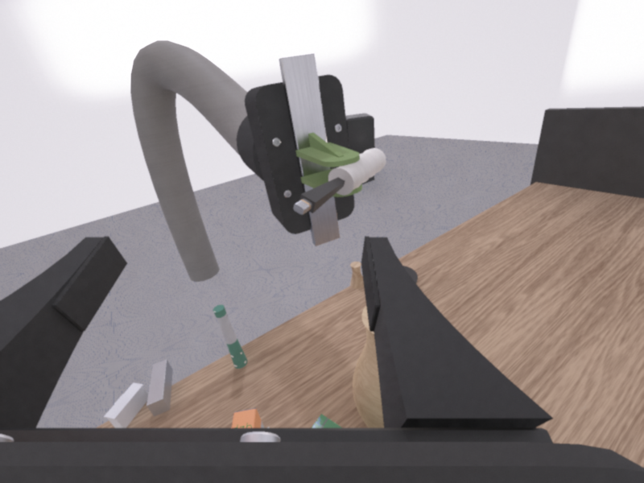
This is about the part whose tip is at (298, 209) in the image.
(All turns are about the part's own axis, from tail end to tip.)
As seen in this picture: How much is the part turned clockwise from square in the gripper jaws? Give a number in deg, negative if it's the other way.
25
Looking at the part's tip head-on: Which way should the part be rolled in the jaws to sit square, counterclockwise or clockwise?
Counterclockwise
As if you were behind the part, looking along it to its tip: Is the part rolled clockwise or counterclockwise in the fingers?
Counterclockwise
